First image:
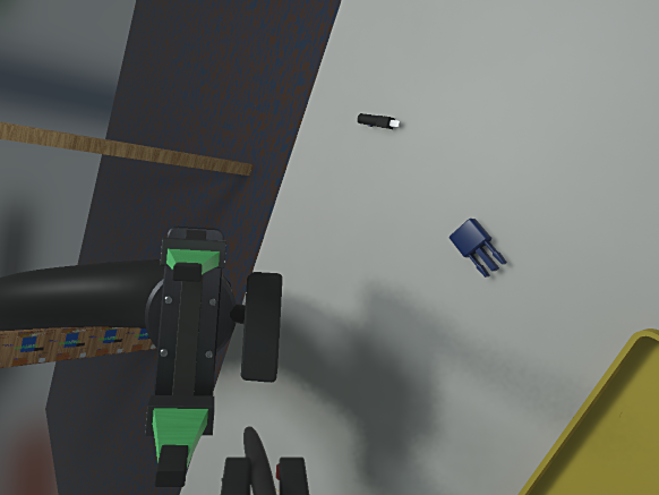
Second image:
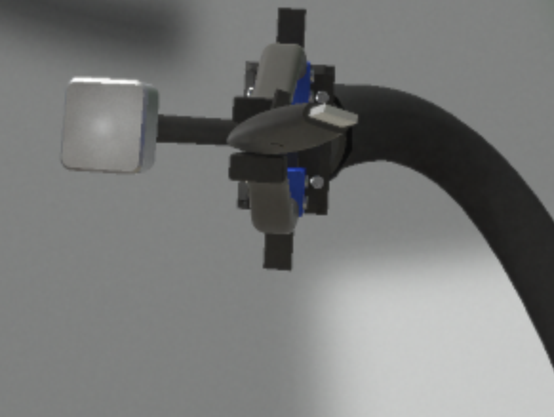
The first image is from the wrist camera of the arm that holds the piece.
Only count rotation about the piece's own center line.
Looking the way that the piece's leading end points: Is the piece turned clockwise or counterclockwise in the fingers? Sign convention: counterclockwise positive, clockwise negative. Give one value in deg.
14.0
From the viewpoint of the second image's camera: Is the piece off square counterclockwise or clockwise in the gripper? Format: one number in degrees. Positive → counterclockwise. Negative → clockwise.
-14.0
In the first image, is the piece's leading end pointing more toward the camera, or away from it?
away
